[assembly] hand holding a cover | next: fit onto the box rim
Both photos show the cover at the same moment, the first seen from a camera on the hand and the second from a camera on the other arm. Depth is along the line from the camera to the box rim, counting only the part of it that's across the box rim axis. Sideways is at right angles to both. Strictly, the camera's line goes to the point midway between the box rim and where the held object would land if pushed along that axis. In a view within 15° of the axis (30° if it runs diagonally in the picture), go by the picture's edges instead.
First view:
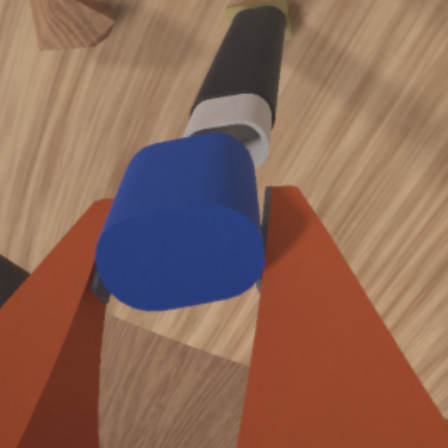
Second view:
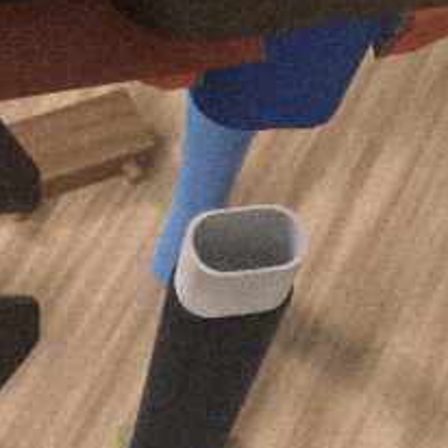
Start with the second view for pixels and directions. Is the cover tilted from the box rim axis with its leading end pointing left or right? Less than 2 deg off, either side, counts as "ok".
Left
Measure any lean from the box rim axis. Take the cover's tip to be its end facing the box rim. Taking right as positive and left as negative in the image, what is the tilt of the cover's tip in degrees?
-4.5°
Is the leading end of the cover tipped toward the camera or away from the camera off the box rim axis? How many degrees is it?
Toward, 7.5 deg
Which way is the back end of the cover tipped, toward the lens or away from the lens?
Away from the lens
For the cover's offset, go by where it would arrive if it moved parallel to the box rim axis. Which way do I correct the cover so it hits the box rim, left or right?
right
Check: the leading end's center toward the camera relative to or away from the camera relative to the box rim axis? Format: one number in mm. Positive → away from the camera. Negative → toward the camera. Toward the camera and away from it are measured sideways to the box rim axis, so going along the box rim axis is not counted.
8.7
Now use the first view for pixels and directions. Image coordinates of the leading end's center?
[190, 177]
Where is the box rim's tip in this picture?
[224, 148]
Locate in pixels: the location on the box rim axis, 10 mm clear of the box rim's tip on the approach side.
[218, 169]
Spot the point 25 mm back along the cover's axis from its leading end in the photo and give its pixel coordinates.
[180, 250]
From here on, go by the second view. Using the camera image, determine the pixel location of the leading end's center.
[262, 91]
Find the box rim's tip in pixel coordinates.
[246, 239]
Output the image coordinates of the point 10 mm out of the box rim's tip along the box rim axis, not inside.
[256, 211]
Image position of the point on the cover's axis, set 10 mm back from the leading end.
[281, 47]
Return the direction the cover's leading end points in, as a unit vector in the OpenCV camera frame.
[-0.15, 0.55, 0.83]
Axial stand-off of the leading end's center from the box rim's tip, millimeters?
30.3 mm
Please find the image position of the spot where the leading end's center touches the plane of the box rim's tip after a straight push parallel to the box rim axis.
[232, 191]
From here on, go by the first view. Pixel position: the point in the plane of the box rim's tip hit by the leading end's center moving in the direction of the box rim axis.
[213, 110]
